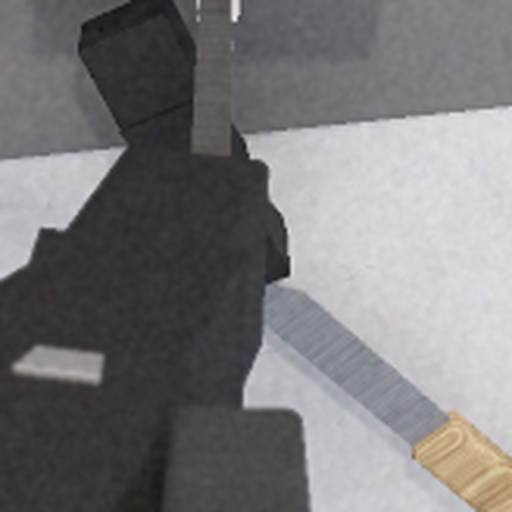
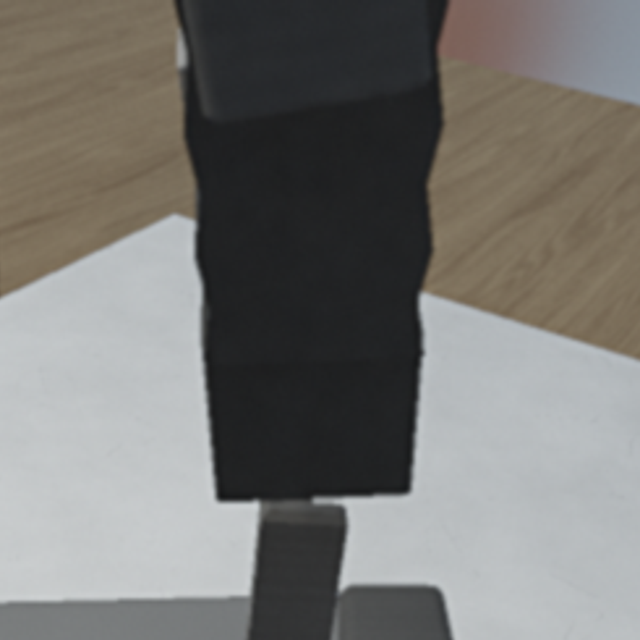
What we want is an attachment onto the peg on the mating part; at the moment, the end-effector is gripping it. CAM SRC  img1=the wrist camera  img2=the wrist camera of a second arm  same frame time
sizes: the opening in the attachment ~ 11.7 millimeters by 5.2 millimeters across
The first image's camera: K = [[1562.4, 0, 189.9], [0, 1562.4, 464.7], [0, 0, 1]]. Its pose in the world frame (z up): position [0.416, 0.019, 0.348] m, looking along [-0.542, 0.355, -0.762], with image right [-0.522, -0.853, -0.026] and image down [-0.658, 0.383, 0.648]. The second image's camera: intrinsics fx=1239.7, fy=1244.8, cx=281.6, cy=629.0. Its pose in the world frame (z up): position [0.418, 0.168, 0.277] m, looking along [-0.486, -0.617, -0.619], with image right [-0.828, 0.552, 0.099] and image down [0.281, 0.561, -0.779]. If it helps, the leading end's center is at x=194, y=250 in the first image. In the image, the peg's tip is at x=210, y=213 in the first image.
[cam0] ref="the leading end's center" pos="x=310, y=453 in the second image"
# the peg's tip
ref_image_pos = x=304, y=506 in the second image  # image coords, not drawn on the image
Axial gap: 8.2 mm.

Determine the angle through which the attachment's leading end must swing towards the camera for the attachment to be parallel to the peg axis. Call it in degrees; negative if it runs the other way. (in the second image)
13.0
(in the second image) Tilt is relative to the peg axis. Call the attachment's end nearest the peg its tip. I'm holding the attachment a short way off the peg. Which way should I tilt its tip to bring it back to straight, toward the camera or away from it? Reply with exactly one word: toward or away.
toward
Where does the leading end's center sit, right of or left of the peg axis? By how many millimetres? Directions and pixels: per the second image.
0 mm
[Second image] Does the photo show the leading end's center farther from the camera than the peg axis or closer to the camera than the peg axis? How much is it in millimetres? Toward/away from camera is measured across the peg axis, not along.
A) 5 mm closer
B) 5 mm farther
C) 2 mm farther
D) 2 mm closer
D
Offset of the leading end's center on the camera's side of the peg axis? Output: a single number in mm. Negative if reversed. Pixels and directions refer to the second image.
2
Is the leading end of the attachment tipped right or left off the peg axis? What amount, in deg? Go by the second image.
right, 5.8°
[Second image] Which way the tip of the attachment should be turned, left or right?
It should be turned to the left.
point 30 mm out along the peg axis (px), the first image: x=205, y=374
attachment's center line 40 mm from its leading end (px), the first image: x=87, y=440
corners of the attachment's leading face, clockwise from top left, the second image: x=214, y=412, x=399, y=404, x=413, y=497, x=214, y=506
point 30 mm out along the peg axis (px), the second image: x=336, y=266
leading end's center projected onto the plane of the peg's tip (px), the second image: x=302, y=512
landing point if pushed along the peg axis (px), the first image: x=196, y=210
